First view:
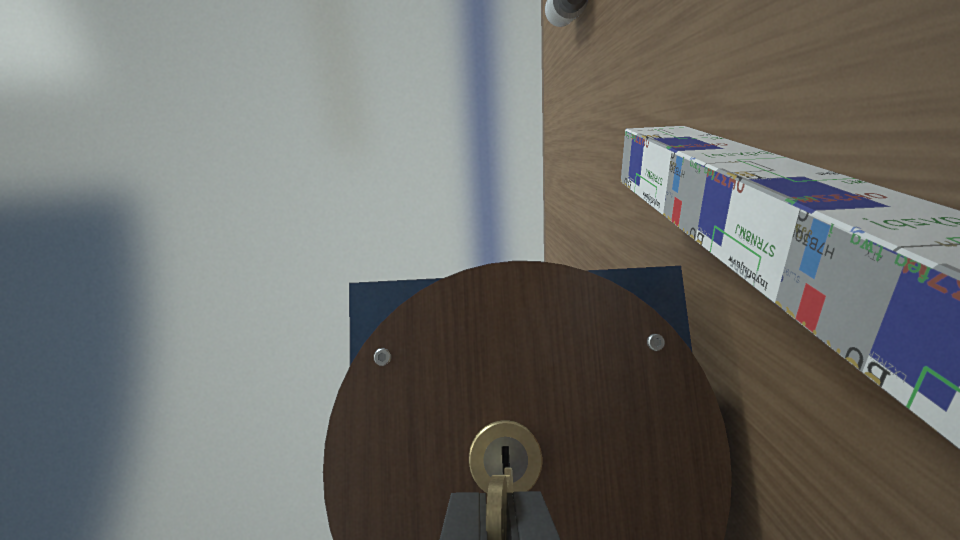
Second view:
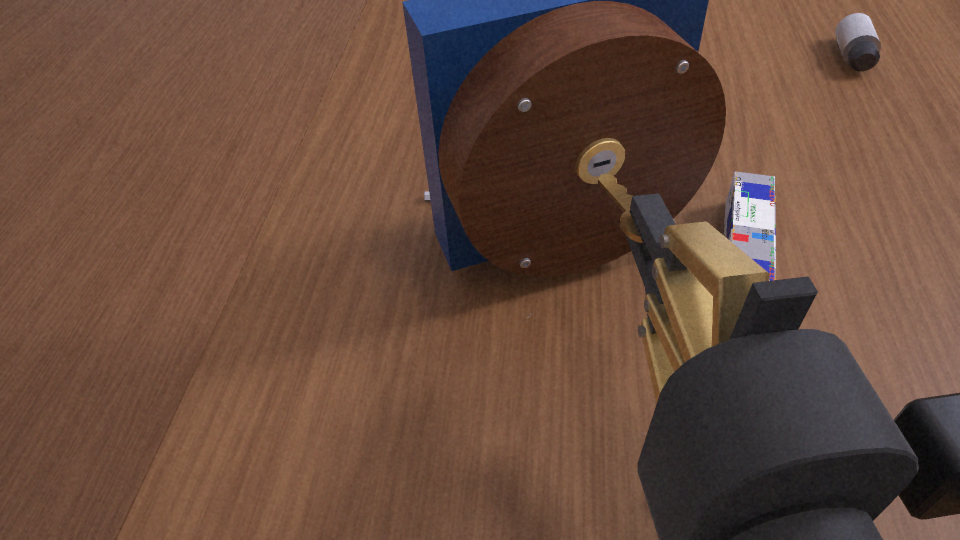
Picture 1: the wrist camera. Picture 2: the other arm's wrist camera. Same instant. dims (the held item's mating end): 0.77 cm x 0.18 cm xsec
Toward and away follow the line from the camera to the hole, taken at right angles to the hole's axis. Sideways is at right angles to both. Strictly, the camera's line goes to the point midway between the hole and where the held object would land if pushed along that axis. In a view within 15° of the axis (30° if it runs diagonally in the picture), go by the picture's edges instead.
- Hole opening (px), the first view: (505, 460)
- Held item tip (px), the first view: (509, 476)
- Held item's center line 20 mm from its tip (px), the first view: (504, 499)
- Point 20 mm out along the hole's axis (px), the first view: (510, 478)
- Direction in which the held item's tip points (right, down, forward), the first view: [0.12, 0.16, 0.98]
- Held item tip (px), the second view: (603, 175)
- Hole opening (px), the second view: (601, 163)
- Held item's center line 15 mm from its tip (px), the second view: (619, 193)
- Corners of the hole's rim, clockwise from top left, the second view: (593, 163), (610, 159), (610, 163), (593, 167)
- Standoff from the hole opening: 7.1 mm
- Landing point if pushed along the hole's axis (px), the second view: (595, 166)
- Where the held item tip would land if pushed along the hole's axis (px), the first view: (508, 469)

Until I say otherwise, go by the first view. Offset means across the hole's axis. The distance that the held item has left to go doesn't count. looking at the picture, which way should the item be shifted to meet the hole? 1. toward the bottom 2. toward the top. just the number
2

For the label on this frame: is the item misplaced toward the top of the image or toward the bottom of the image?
Bottom

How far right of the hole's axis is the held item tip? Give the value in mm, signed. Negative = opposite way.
+0.7

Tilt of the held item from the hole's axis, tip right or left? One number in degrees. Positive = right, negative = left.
+7

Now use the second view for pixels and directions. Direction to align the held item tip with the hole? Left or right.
Right
